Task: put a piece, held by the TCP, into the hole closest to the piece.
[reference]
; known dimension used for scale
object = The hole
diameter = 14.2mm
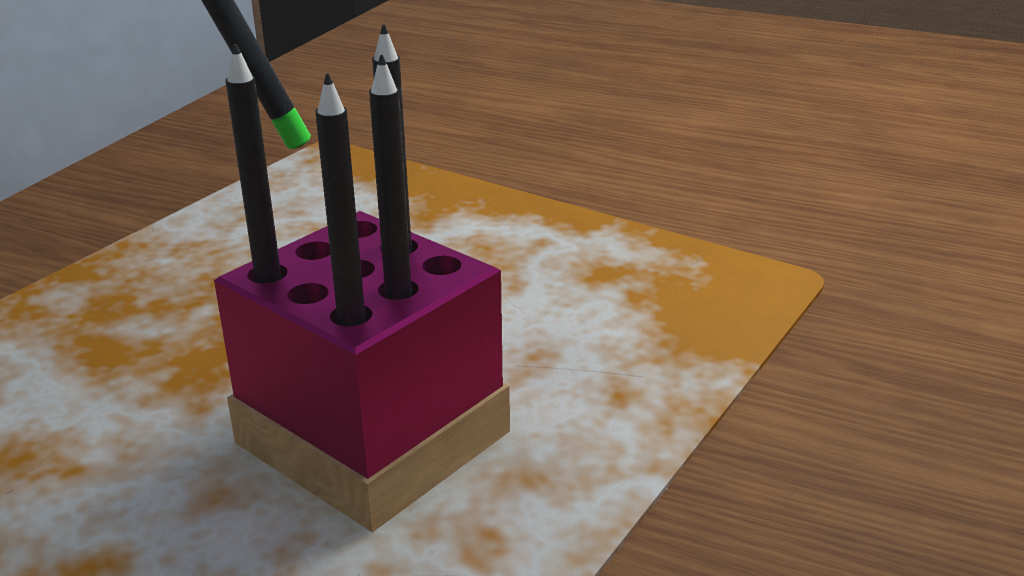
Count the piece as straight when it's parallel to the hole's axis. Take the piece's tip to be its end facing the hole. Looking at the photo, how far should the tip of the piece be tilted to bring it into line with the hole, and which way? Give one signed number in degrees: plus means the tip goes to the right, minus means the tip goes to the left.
-23°
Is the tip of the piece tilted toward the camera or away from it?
toward
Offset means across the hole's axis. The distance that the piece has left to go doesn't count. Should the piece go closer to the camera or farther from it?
Closer
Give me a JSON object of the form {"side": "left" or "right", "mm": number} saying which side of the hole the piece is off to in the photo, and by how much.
{"side": "left", "mm": 0.8}
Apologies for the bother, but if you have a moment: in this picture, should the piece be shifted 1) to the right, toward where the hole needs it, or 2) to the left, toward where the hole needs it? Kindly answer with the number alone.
1
